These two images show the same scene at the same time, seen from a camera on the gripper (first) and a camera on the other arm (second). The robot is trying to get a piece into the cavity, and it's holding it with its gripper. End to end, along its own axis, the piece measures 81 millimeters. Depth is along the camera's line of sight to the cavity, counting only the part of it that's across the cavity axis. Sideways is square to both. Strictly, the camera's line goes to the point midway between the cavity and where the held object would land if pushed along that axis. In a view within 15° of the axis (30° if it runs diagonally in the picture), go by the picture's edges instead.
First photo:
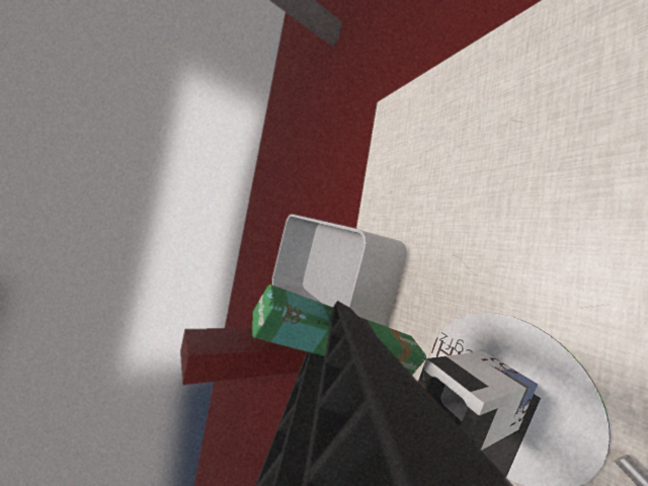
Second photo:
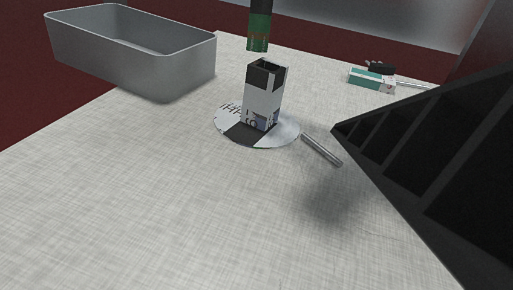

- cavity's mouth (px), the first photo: [441, 405]
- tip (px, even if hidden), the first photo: [410, 356]
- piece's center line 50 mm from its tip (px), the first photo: [329, 330]
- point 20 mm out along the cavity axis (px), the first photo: [413, 414]
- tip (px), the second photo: [256, 51]
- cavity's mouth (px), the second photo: [268, 65]
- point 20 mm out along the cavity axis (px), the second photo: [272, 42]
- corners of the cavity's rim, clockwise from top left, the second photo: [254, 64], [264, 59], [282, 65], [272, 71]
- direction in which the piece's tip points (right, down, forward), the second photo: [-0.11, 0.92, 0.37]
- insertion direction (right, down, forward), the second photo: [-0.14, 0.79, 0.59]
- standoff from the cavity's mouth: 3.9 mm
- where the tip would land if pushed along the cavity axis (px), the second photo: [256, 55]
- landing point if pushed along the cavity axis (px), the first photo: [415, 355]

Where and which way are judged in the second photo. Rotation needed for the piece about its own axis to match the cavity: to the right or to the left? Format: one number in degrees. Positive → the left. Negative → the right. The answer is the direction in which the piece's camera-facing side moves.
-13

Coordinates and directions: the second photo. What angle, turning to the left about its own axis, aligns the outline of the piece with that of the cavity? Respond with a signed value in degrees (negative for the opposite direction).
-13

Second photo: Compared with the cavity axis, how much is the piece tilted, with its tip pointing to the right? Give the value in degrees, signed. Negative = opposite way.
3

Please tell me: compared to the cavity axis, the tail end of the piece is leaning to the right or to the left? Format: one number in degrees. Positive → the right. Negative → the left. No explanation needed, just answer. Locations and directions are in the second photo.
-3

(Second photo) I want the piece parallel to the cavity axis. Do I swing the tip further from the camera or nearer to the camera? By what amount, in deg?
further, 15°

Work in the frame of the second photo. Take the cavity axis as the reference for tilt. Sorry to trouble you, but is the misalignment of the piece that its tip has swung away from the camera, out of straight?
No

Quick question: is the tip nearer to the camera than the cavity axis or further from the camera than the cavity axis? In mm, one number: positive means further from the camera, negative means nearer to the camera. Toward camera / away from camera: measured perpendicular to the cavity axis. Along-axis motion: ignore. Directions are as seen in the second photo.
18.6
